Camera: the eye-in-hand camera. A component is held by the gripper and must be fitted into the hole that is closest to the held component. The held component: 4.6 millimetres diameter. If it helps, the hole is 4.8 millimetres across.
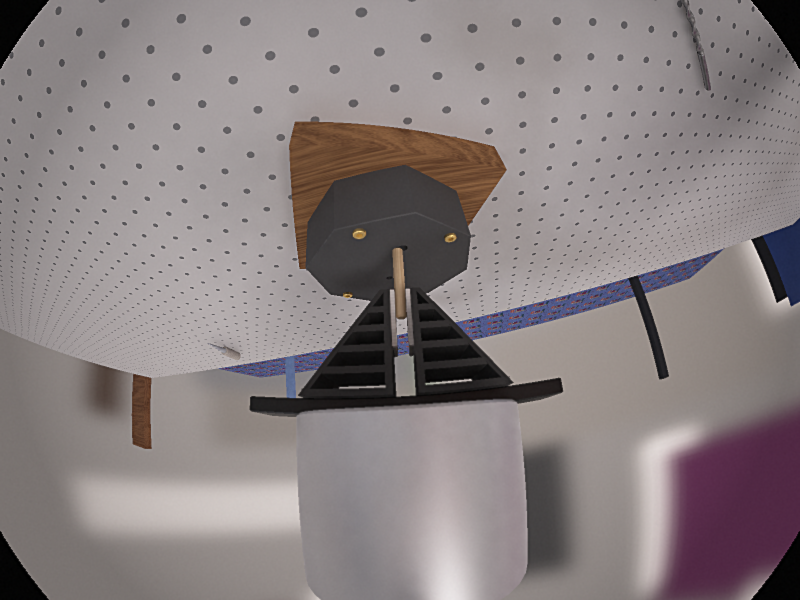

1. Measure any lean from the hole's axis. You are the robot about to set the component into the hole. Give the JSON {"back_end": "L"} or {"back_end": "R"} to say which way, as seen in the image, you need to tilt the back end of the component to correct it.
{"back_end": "R"}

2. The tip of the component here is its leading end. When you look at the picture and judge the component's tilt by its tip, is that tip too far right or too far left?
The tip is too far right.

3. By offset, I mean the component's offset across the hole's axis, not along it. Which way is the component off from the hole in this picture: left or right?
left

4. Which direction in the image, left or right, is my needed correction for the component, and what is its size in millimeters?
Right, 2.4 mm

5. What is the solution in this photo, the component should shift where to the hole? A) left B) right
B

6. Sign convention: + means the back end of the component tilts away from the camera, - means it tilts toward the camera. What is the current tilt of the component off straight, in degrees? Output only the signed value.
-4

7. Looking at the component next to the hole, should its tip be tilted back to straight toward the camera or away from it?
Its tip should be tilted back toward the camera.

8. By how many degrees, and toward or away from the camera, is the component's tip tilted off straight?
4 degrees, away from the camera.
